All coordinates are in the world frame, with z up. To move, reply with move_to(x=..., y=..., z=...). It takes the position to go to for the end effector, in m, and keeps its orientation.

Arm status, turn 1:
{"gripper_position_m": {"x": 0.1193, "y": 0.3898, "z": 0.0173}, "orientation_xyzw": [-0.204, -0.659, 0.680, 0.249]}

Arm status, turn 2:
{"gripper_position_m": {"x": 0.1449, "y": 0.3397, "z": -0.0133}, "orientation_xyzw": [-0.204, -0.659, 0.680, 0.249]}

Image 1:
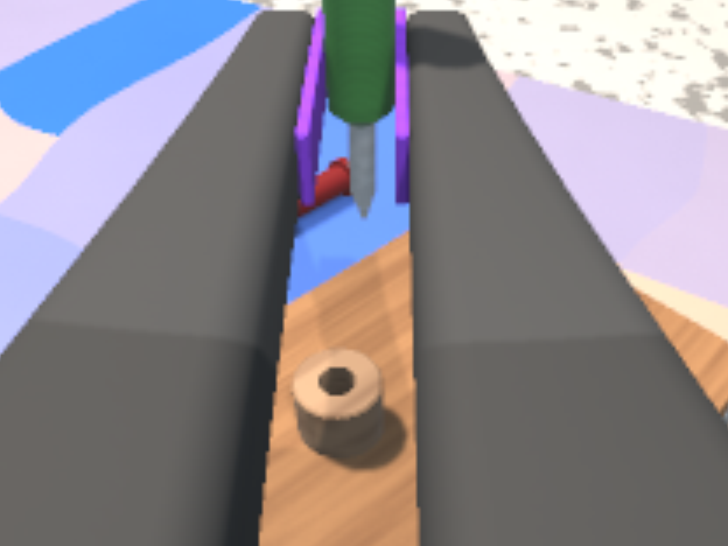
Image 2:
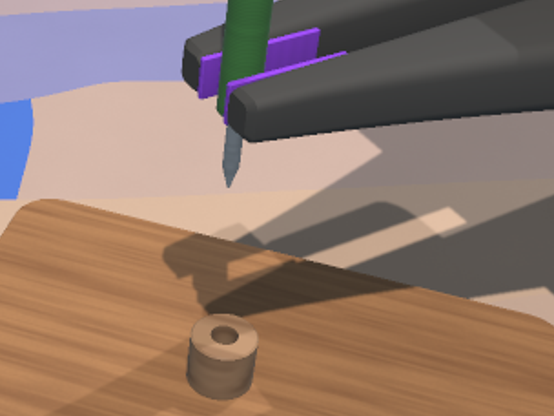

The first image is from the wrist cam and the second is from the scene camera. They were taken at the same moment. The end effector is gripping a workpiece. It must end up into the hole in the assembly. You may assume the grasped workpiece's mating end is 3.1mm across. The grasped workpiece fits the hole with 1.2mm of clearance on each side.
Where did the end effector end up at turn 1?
{"x": 0.1193, "y": 0.3898, "z": 0.0173}
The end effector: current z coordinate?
-0.0133 m
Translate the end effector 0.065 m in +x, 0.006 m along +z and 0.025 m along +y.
move_to(x=0.2099, y=0.3647, z=-0.0073)
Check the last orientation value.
[-0.204, -0.659, 0.680, 0.249]
